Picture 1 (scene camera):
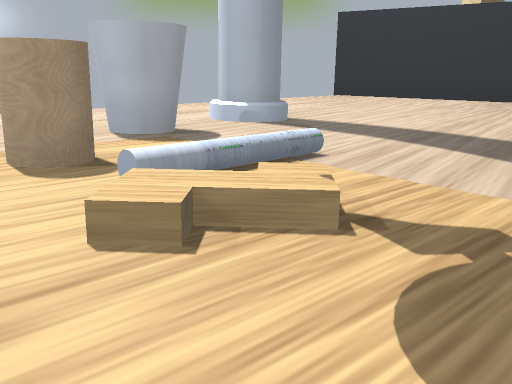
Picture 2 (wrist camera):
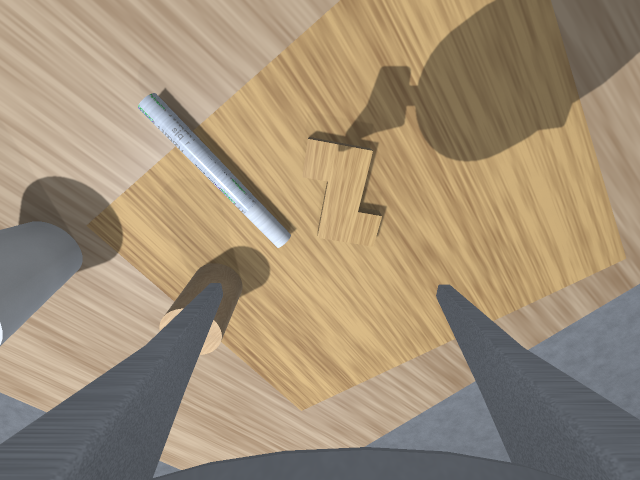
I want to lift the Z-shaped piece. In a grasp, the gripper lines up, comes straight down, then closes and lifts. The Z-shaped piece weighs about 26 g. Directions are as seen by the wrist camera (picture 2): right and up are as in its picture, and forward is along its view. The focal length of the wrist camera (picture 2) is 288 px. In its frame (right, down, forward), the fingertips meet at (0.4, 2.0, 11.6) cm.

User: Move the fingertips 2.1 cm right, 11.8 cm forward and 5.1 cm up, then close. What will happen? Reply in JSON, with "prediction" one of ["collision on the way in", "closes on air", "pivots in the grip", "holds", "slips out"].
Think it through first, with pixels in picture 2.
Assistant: Open fingertips: (297, 201) and (404, 202)
Their height above the table: 0.5 cm
Way in: clear.
The fingers overlap it by 0.8 cm from their tips.
Width at the pads: 2.8 cm
Once gripped, the pads press on it about 5° from head-on.
Weight: about 26 g
Center of mass: (342, 194), 0.6 cm horizontally from the middle of where it's gripped
The pads can hold that.
Answer: {"prediction": "holds"}

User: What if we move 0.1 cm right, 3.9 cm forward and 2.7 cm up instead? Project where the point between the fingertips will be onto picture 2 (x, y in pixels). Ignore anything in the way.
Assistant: (328, 227)

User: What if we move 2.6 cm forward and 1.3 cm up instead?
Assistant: (328, 254)

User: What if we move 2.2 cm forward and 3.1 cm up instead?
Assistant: (328, 218)

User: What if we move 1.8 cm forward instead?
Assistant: (328, 283)

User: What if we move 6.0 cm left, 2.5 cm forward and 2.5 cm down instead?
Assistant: (205, 331)

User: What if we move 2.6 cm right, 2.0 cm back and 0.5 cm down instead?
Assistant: (410, 316)

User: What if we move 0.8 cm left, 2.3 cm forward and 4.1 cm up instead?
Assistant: (312, 198)

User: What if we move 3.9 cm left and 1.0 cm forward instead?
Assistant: (239, 285)
